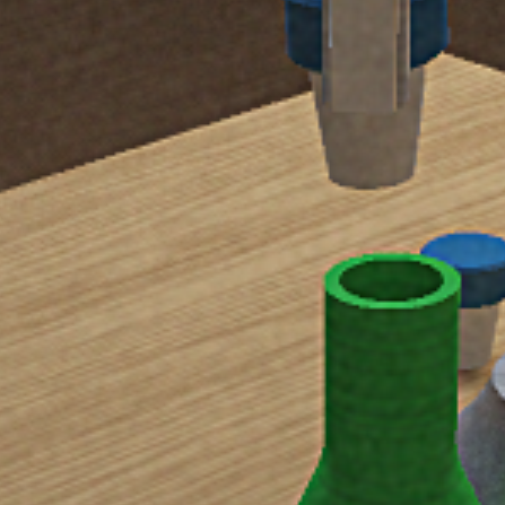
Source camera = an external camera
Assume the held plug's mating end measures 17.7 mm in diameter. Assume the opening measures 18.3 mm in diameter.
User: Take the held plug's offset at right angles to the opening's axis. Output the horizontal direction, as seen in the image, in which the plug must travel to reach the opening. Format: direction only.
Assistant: right

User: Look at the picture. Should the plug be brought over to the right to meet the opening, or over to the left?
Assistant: right

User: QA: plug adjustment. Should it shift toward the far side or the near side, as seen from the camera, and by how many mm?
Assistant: Far side, 25.8 mm
